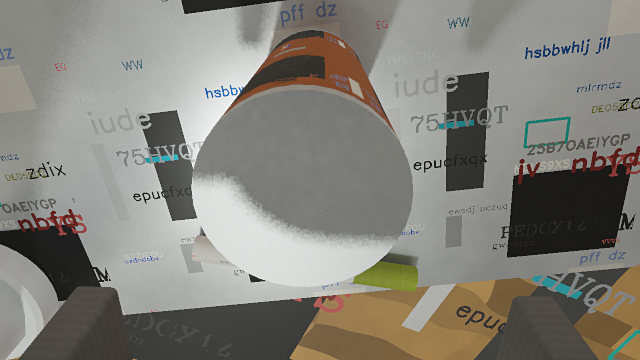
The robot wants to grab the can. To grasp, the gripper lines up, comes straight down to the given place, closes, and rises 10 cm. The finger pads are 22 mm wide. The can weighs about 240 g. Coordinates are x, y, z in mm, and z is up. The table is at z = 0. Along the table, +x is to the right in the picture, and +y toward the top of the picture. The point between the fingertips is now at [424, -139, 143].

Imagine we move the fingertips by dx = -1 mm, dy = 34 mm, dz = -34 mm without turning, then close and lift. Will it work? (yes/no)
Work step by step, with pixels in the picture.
Open fingertips: [149, 150] and [474, 157]
Their height above the table: 108 mm
Way in: clear.
The fingers overlap it by 26 mm from their tips.
Width at the pads: 52 mm
Once gripped, the pads press on it head-on.
Weight: about 240 g
Center of mass: [310, 118], 2 mm horizontally from the middle of where it's gripped
The pads can hold that.
Answer: yes
